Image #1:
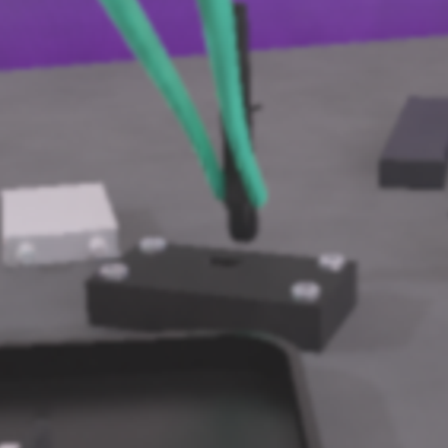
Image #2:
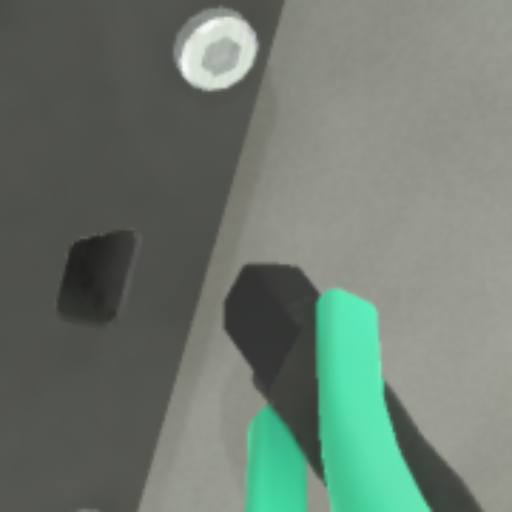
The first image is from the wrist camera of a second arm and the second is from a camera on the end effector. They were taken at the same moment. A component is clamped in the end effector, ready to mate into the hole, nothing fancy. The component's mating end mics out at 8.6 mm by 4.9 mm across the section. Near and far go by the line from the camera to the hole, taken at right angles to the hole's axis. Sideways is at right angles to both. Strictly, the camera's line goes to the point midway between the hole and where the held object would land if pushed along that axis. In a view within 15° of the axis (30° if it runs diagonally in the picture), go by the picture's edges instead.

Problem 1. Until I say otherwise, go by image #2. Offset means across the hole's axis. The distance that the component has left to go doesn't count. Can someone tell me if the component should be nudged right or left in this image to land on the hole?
It should be nudged left.
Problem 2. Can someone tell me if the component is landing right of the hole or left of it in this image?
It's landing right of it.
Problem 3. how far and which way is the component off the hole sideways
11 mm right
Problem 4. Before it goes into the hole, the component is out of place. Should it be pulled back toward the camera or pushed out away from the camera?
Pulled back
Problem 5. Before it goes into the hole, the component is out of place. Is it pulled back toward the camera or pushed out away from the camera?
Pushed out
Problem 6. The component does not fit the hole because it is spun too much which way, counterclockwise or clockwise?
clockwise
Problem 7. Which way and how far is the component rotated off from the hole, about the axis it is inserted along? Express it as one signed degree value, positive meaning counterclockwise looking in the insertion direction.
-13°
